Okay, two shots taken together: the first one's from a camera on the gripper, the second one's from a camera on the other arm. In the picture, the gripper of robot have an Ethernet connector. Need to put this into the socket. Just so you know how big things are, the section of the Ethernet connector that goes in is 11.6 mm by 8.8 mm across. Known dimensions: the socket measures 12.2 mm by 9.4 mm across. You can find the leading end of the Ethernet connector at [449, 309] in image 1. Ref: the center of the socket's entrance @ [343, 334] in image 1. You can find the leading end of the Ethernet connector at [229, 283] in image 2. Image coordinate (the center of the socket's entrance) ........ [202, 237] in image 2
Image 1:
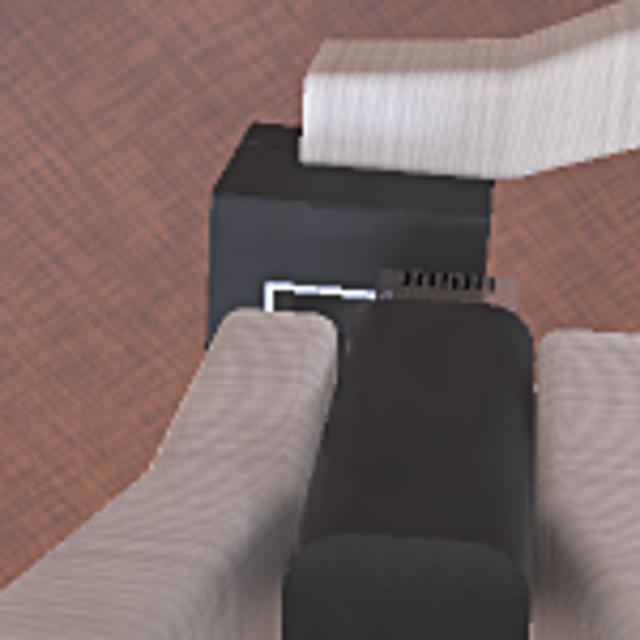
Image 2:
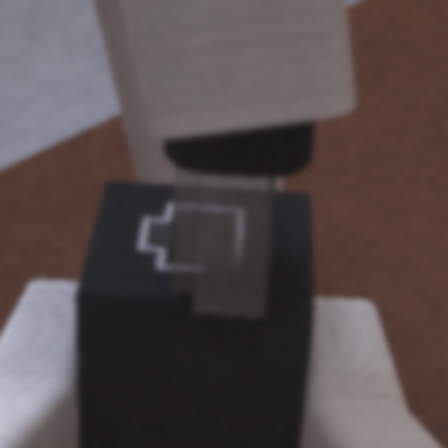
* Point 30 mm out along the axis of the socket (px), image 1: [300, 488]
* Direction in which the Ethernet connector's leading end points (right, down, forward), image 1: [0.02, -0.35, 0.94]
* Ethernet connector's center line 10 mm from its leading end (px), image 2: [235, 192]
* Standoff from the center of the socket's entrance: 0 mm
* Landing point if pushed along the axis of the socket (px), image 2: [229, 285]
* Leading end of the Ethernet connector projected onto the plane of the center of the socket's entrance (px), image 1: [449, 308]
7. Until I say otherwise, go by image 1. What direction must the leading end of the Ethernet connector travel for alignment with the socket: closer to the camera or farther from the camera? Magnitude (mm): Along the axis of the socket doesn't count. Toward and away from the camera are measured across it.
4 mm farther
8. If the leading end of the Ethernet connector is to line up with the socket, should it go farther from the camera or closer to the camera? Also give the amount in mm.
4 mm farther
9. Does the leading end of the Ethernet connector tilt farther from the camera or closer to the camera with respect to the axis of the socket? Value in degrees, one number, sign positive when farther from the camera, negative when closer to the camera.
0
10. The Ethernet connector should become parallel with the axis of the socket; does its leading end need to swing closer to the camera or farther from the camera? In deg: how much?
0°
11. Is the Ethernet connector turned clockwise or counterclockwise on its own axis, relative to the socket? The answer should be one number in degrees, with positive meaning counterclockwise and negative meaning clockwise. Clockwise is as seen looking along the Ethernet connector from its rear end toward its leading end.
+1
